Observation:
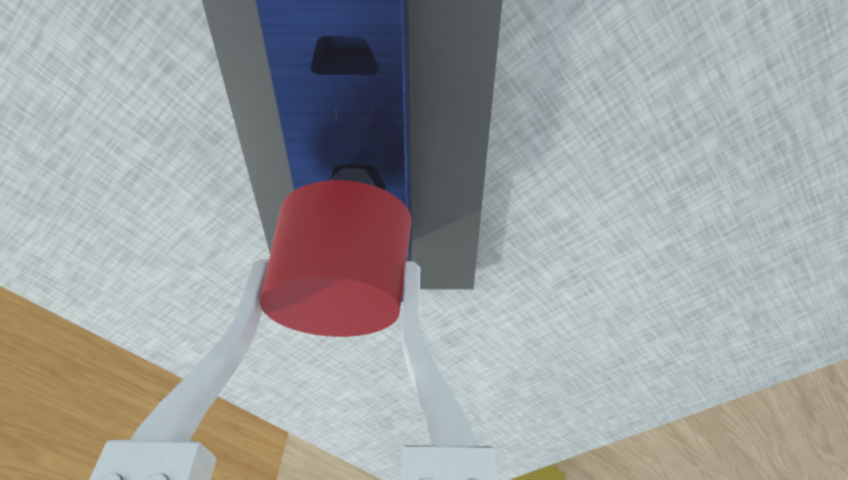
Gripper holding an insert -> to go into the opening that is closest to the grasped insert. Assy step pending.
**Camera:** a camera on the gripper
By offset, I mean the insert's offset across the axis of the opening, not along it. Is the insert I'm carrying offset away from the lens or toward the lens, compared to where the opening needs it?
It's offset toward the lens.

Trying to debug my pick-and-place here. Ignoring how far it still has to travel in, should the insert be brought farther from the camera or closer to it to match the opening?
Farther

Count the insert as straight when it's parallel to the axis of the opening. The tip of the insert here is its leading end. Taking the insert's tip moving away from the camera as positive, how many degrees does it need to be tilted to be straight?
11°

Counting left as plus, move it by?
-0.8 mm

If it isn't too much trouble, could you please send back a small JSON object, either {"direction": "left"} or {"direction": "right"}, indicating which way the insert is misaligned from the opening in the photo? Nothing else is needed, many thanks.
{"direction": "left"}

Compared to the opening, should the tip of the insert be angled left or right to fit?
Right.

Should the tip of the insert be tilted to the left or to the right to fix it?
The tip should be tilted to the right.
